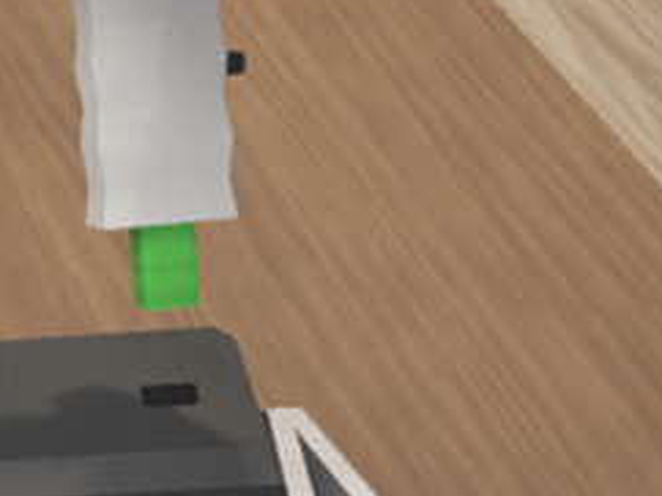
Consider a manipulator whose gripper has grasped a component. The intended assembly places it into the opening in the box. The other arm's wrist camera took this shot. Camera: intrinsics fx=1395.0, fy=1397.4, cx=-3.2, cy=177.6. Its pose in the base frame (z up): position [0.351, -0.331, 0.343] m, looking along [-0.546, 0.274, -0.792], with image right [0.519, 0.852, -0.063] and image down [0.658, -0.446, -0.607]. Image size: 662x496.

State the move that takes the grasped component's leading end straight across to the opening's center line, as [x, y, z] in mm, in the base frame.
[-3.5, 2.3, -3.2]

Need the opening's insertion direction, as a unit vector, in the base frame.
[0.53, -0.29, -0.80]

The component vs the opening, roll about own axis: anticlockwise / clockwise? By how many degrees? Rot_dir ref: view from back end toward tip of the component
anticlockwise, 11.9°

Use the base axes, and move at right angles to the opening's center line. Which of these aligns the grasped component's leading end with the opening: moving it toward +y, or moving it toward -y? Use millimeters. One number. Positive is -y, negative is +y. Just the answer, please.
-2

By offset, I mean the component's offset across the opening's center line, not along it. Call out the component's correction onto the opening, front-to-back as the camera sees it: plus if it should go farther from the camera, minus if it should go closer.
+5 mm

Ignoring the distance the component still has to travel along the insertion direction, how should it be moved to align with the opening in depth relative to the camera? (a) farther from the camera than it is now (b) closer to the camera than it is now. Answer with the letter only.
a

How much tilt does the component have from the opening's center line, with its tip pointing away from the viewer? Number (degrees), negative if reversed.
-13.1

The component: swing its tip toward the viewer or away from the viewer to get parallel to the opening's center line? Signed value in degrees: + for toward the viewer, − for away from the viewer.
-13.1

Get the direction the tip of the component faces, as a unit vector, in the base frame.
[0.68, -0.37, -0.64]

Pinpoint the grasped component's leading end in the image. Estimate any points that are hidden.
(166, 305)

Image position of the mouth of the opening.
(169, 394)

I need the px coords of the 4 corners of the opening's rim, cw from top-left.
(139, 384), (194, 381), (200, 404), (143, 407)

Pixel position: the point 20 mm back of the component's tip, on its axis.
(149, 71)

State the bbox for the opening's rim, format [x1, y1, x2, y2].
[139, 381, 200, 407]

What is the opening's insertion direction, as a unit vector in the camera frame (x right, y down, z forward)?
[0.08, 0.96, 0.26]

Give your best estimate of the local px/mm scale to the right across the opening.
11.0

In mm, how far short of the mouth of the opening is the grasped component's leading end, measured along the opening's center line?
11 mm

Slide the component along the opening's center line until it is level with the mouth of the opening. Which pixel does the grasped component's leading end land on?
(173, 418)

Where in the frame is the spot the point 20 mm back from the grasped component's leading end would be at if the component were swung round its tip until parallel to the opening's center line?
(154, 75)
